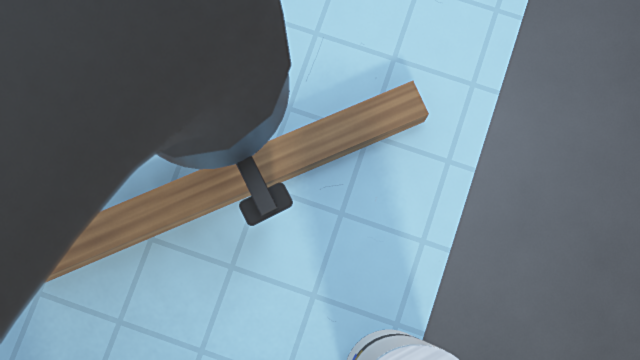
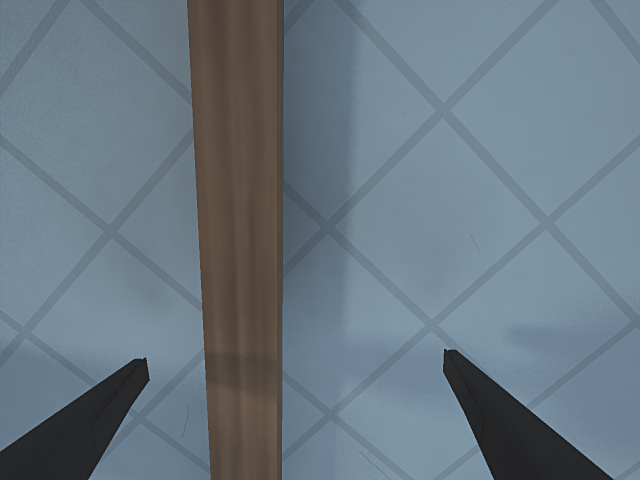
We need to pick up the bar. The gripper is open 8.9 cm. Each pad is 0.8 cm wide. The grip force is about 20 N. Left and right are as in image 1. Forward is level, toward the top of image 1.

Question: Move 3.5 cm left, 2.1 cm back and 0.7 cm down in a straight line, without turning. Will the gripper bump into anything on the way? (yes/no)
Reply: no
